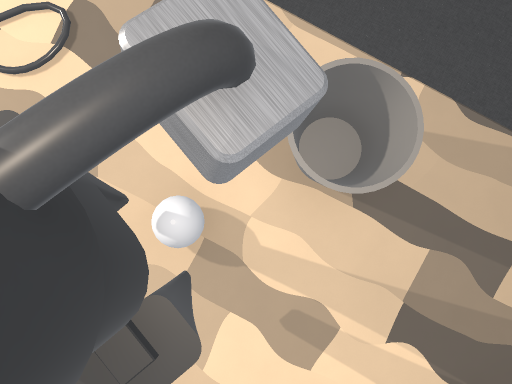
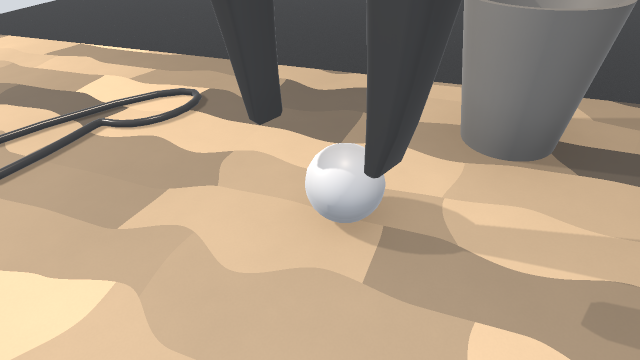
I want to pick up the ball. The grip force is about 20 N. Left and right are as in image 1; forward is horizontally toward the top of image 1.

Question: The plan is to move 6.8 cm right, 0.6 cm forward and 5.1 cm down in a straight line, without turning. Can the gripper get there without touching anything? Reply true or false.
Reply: false
